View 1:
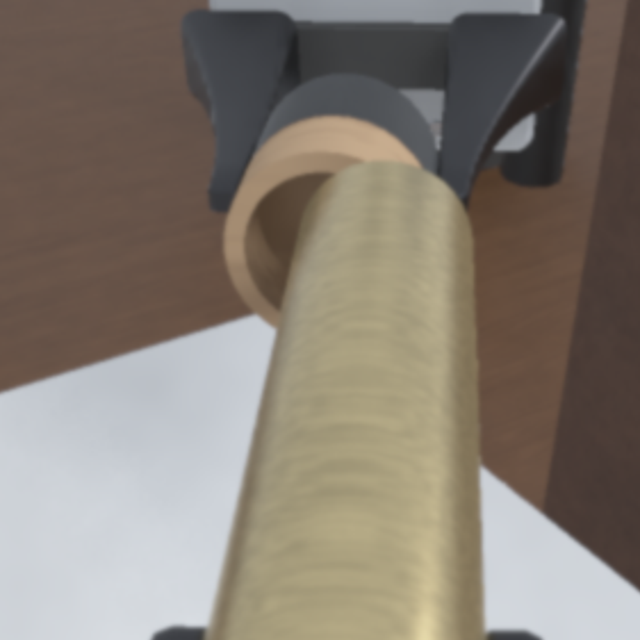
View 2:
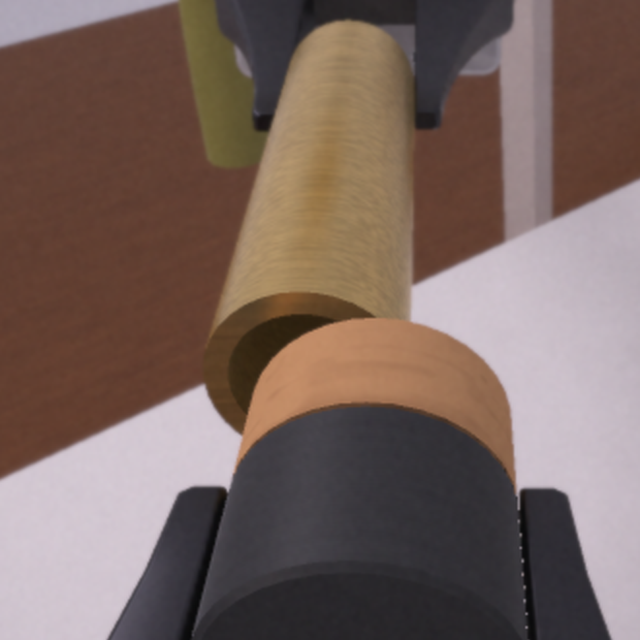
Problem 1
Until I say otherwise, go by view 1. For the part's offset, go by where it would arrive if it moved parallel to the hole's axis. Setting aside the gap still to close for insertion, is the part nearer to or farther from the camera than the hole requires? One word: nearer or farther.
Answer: nearer

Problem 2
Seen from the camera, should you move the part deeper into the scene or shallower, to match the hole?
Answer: Deeper

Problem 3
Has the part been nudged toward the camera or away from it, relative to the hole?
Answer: Toward it

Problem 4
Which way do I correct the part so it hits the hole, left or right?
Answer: left

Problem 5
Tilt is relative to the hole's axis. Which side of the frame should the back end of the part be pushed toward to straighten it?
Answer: Left
